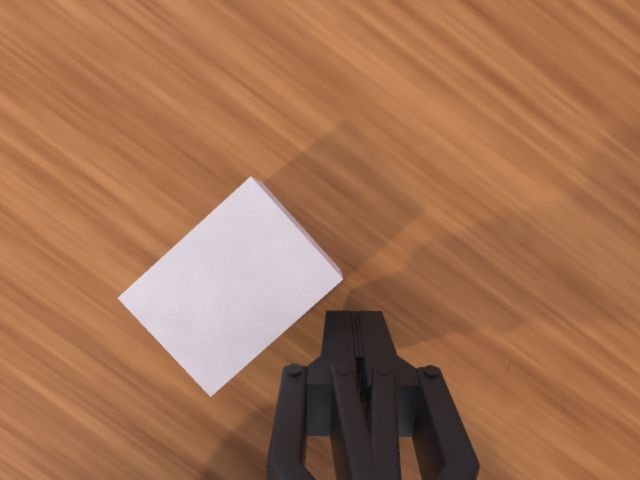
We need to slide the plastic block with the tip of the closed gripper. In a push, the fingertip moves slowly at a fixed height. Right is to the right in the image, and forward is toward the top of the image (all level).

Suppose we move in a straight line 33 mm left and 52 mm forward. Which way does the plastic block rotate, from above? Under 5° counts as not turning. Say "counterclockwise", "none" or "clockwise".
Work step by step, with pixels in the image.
The push goes from (352, 333) to (269, 205).
In the image, it goes mostly up.
The center of mass is at (238, 281). Projected to the push's height, it's at (242, 277).
The push's line passes right of the center of mass.
Pushing up, right of the center of mass, turns it counterclockwise.
Answer: counterclockwise

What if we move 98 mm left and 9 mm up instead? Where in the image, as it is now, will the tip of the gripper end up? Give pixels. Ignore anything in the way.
(99, 341)
